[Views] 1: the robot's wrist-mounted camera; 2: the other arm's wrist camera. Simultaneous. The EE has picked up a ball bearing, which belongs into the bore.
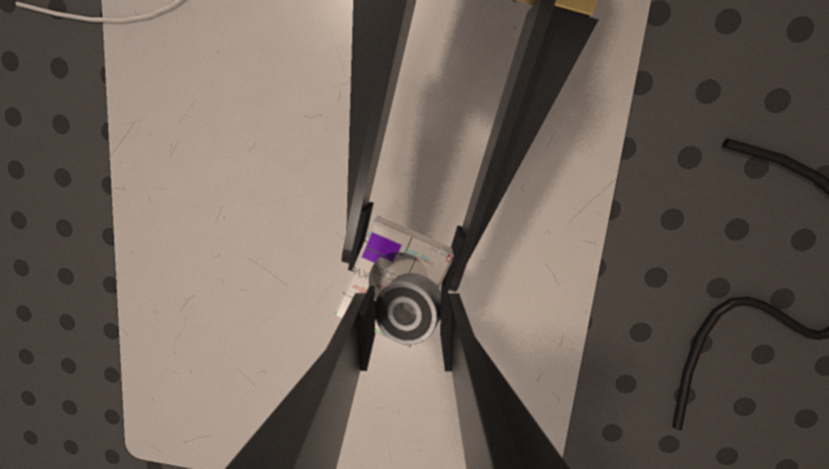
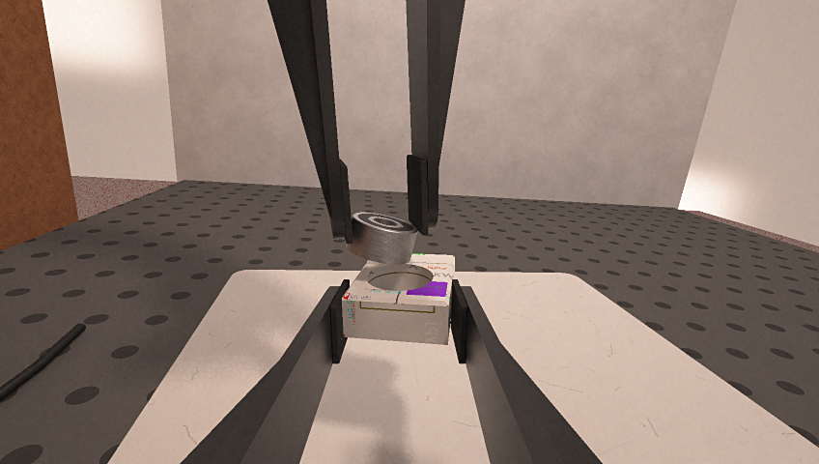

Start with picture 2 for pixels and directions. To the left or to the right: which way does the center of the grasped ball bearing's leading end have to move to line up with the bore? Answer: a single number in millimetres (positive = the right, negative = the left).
+8.0

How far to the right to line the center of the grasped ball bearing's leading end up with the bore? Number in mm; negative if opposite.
+8.0

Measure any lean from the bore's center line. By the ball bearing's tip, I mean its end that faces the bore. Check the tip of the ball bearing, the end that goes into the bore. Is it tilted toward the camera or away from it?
Toward the camera

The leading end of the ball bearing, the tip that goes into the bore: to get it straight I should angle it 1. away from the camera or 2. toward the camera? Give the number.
1

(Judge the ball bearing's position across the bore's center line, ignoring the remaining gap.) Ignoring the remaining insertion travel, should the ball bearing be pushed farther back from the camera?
No.

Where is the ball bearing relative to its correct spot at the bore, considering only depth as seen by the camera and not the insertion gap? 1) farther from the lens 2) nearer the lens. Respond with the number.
1

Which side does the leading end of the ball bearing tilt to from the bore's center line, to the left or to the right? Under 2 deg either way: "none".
left

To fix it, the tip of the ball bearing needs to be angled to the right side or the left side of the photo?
It needs to be angled to the right side.
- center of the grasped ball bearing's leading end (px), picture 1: (413, 302)
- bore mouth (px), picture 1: (398, 281)
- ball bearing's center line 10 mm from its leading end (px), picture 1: (406, 311)
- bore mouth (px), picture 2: (399, 276)
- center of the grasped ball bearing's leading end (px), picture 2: (378, 252)
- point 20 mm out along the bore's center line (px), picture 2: (398, 226)
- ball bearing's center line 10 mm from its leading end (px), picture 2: (384, 227)
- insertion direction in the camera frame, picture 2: [0.01, 0.96, 0.29]
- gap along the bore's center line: 8.4 mm
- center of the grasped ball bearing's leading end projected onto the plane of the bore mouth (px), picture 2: (379, 271)
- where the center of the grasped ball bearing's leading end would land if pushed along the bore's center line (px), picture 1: (414, 295)

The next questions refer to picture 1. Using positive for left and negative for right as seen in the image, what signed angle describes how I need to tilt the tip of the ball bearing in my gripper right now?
14.8°

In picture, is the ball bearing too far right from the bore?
Yes
